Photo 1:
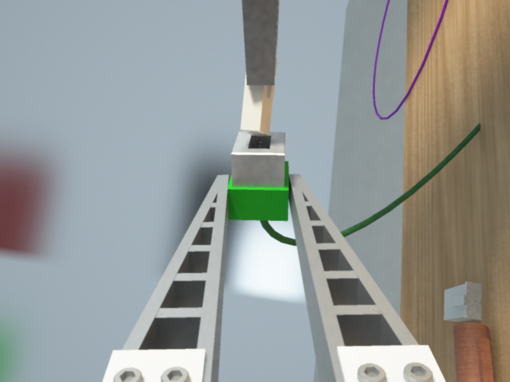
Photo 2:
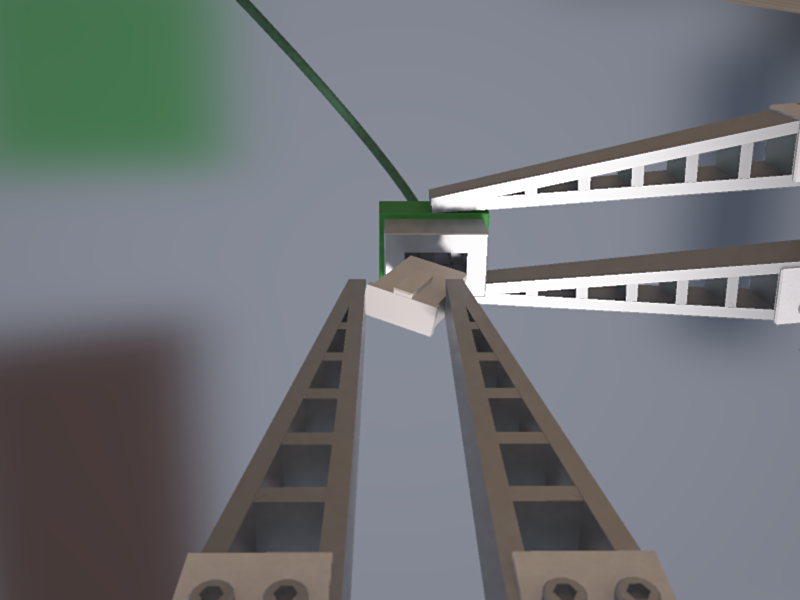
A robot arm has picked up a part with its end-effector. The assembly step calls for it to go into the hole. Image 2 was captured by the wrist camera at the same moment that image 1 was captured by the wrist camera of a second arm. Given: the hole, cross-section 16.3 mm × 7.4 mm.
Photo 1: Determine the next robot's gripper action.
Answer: Tilt the part's rear end 6° to the left and 21° toward the viewer, pivoting on its tip. Twist it 11° anticlockwise, as seen from its rear end. Shift the part 1.7 mm to the right. Then guide it straight in.
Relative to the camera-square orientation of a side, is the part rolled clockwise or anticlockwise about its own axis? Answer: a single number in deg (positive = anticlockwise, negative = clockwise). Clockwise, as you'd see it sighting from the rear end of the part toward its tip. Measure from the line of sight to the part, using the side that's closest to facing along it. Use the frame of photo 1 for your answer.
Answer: -14
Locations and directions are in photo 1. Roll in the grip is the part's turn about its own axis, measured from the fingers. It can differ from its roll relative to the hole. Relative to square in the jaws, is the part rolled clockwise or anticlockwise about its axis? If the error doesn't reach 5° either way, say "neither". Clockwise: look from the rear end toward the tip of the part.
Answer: Clockwise
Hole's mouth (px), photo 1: [260, 141]
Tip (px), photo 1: [255, 133]
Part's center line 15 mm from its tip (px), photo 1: [259, 91]
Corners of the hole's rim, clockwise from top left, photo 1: [251, 135], [271, 135], [269, 148], [247, 148]
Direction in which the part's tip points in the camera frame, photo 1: [-0.09, 1.00, 0.02]
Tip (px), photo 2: [436, 276]
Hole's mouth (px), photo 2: [435, 265]
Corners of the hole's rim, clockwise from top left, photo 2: [404, 252], [467, 252], [466, 279], [404, 279]
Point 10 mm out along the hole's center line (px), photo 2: [438, 280]
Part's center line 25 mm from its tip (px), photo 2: [402, 306]
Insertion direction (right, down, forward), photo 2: [-0.01, -0.40, 0.92]
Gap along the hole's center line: 3.0 mm
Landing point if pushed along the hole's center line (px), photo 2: [436, 272]
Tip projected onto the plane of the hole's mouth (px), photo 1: [255, 141]
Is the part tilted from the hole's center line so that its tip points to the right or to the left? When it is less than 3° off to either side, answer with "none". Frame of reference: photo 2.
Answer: Right
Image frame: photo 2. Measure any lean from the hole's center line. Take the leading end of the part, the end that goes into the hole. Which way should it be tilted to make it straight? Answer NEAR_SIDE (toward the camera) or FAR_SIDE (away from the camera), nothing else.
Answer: NEAR_SIDE
